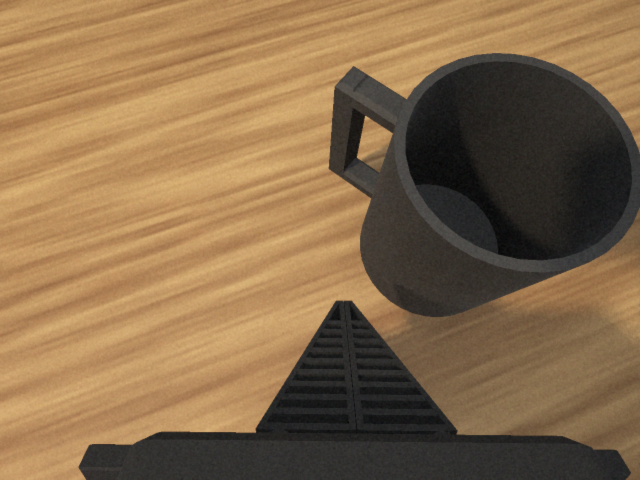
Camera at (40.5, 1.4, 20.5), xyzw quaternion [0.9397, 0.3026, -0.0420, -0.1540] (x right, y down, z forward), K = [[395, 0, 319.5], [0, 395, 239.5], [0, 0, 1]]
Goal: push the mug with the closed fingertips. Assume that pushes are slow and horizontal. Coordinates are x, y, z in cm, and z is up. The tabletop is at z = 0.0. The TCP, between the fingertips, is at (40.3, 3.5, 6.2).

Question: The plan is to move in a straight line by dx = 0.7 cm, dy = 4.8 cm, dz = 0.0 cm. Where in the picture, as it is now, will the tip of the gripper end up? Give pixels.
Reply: (427, 223)

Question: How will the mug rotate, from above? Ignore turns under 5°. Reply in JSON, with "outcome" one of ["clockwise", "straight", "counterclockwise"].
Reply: {"outcome": "straight"}

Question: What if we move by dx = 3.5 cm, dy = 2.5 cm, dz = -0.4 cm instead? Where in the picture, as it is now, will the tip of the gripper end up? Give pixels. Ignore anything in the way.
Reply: (457, 317)

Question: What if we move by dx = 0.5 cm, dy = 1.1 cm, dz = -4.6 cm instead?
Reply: (358, 314)

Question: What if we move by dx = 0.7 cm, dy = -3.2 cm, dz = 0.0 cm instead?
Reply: (306, 405)

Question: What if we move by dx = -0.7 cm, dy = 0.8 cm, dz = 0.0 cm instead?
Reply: (340, 285)

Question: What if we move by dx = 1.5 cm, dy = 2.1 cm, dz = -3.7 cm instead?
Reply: (390, 308)

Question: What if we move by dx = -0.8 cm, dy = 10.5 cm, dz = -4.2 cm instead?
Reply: (437, 155)

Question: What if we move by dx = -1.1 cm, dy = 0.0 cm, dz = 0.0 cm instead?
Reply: (318, 298)
